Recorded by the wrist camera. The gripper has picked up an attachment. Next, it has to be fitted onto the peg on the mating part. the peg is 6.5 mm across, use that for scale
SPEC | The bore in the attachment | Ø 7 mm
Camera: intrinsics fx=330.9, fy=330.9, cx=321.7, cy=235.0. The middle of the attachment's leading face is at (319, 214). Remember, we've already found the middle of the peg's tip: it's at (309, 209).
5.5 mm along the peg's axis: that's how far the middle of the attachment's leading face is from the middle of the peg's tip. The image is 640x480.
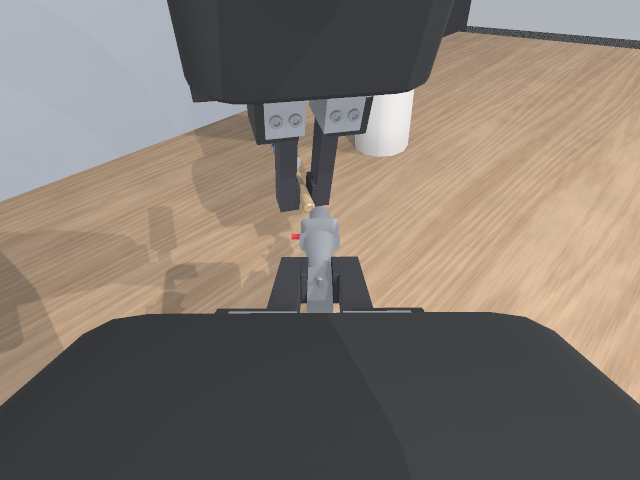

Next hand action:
Tilt the attachment's back end 13° right and 17° away from the camera, pivoting on its leading end. Shift the attachment 3.5 mm left and 1.3 mm toward the camera. Then guide it straight on.
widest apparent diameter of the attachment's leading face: 20 px
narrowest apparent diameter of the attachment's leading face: 17 px
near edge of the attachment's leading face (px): (316, 206)
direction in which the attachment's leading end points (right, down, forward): [-0.01, -0.56, 0.83]
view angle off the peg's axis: 43°
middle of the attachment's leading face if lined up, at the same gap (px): (312, 215)
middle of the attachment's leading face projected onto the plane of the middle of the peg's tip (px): (316, 208)
